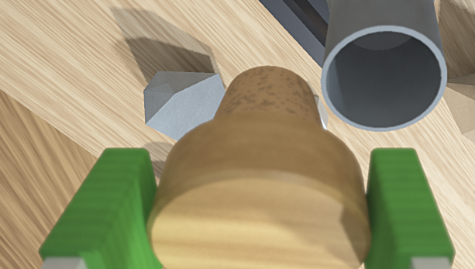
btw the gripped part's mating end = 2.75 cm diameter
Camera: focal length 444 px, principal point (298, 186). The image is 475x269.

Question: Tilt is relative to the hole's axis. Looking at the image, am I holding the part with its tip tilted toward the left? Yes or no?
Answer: Yes

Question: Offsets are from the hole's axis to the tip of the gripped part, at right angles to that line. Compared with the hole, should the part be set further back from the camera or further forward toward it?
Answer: Further forward

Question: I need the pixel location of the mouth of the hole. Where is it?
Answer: (382, 84)

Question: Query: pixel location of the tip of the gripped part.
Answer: (270, 105)

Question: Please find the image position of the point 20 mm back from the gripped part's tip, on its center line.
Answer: (266, 164)

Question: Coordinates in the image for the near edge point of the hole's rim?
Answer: (394, 31)

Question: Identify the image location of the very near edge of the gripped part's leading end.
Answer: (270, 65)

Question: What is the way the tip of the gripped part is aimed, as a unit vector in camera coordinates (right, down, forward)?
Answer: [0.00, -0.74, 0.68]

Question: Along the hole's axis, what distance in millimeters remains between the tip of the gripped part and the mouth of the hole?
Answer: 11.5 mm

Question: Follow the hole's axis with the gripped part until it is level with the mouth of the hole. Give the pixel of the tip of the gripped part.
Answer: (277, 77)

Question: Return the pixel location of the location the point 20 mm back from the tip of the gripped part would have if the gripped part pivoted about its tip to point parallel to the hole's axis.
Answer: (254, 164)

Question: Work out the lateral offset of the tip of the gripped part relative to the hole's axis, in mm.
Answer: 26.4
